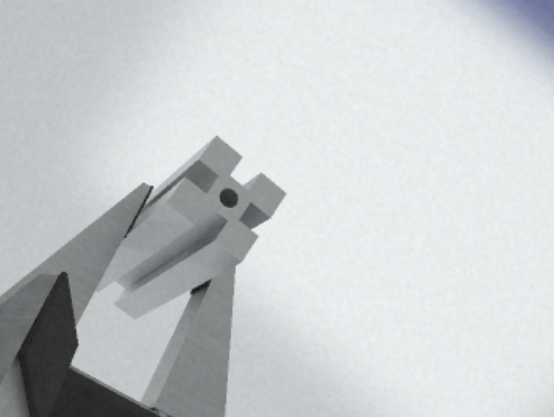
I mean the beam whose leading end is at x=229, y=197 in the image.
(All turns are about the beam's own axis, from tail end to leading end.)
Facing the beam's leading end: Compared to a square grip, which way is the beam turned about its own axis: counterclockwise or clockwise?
clockwise
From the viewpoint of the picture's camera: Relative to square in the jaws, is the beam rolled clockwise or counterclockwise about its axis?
clockwise
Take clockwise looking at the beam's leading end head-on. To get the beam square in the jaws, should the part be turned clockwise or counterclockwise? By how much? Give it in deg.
counterclockwise, 7 degrees
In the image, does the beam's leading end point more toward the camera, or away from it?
toward
